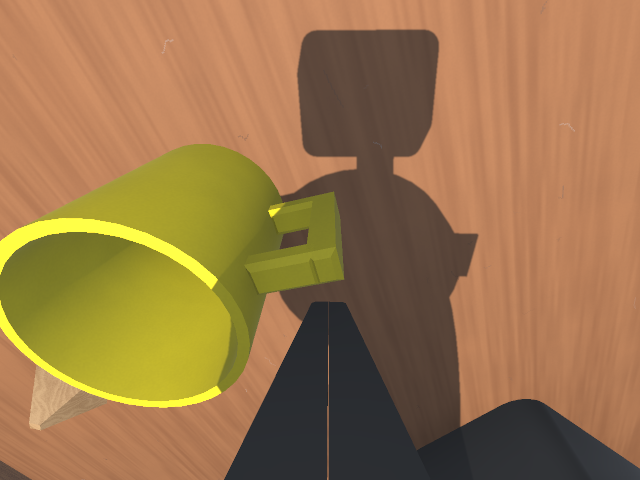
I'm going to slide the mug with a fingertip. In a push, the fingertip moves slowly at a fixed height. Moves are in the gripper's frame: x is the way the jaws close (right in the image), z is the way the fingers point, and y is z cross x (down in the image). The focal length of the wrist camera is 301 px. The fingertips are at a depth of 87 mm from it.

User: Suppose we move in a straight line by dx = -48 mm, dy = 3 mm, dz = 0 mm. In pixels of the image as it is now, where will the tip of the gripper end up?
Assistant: (166, 312)

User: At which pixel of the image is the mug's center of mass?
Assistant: (202, 247)

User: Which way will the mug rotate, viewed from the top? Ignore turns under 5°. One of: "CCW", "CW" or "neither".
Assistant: neither

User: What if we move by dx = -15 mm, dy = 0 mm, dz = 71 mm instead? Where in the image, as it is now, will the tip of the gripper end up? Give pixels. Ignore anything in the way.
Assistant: (299, 207)
